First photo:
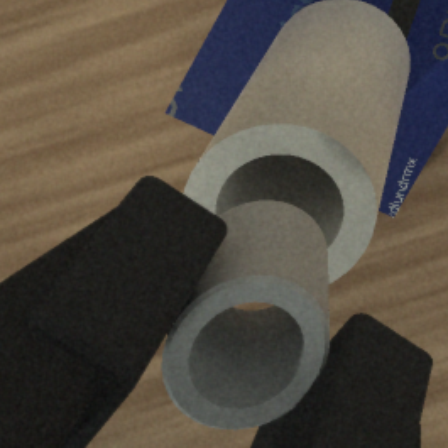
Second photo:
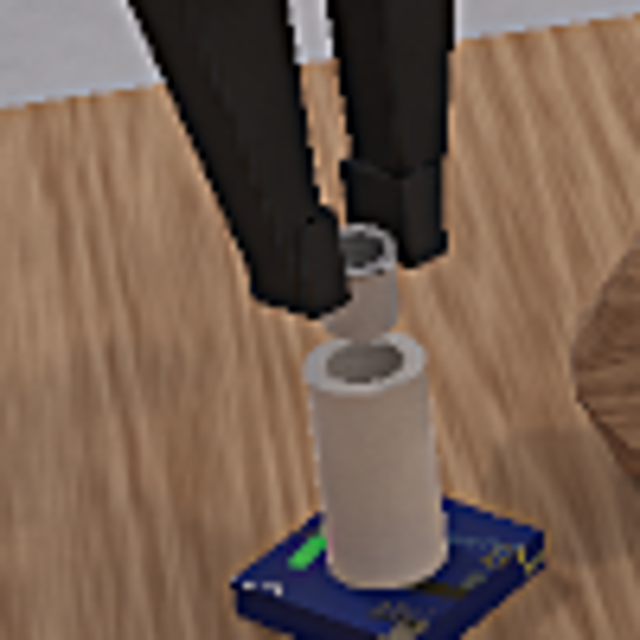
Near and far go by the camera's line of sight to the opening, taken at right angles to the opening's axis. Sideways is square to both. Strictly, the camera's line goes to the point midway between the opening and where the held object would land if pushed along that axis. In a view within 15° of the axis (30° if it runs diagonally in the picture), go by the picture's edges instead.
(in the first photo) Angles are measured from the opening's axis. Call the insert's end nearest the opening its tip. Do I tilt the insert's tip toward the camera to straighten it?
Yes.
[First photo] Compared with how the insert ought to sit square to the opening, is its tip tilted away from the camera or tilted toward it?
Away from the camera
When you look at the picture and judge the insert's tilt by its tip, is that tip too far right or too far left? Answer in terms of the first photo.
The tip is too far left.
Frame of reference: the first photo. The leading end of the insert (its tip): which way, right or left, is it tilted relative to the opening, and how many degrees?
Left, 8°
